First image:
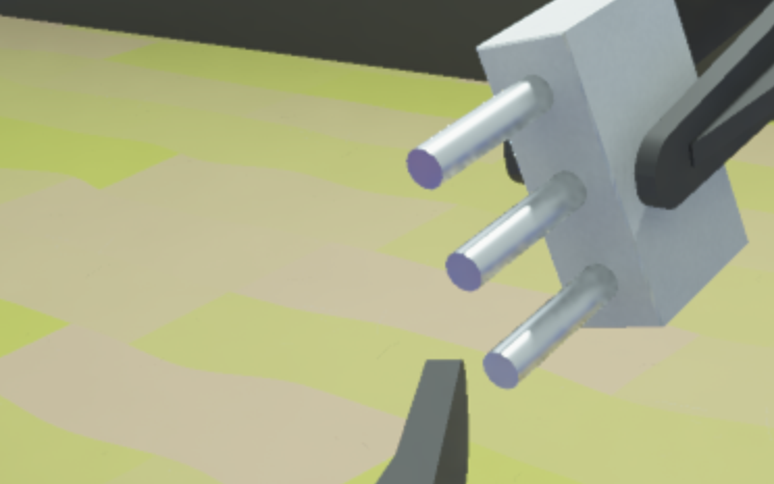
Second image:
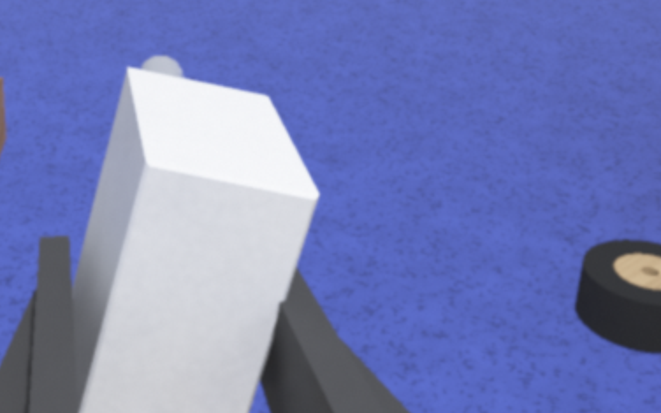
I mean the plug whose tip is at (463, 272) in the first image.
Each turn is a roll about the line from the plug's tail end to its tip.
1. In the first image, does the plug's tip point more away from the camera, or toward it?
toward
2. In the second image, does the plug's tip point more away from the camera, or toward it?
away
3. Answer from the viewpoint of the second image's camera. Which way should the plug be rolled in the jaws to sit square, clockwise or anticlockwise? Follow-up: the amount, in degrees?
14° anticlockwise
